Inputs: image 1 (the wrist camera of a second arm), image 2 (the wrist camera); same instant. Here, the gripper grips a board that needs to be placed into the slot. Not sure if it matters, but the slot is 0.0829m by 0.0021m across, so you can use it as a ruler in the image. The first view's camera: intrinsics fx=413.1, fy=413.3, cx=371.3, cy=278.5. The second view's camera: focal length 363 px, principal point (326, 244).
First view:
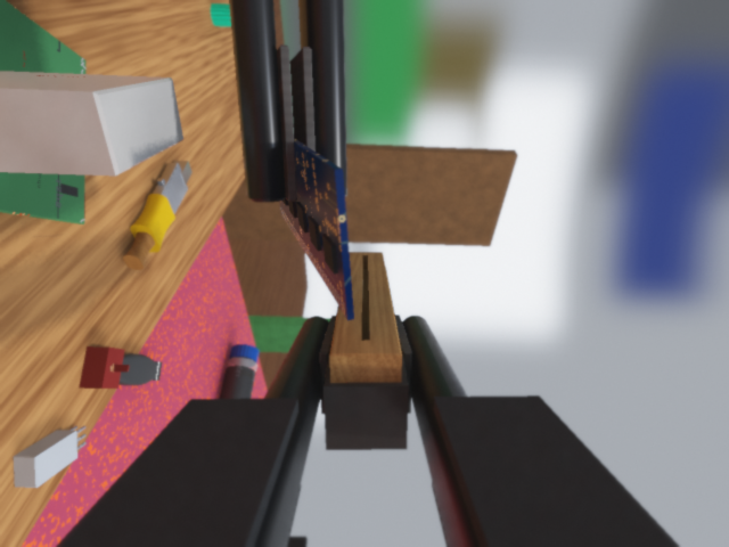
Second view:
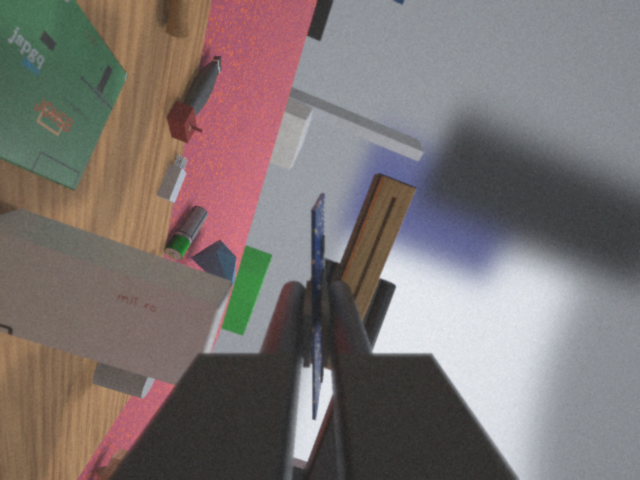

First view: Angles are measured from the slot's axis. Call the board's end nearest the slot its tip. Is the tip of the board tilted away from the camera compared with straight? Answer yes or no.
yes
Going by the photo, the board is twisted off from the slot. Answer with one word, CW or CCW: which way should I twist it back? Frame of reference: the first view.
CW
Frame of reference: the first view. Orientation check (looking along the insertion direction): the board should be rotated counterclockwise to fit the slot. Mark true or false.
False
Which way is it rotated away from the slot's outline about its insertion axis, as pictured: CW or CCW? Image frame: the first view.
CCW
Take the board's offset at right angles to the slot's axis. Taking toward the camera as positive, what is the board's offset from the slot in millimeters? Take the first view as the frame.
5.2 mm
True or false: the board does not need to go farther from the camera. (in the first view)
False
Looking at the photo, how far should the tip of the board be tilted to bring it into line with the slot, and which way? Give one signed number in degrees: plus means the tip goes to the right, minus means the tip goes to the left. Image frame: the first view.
-3°
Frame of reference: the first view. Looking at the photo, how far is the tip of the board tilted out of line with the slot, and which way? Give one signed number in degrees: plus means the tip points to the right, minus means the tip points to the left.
3°
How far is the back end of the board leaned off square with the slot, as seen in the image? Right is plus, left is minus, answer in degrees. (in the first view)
-3°
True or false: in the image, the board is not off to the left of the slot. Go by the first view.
False
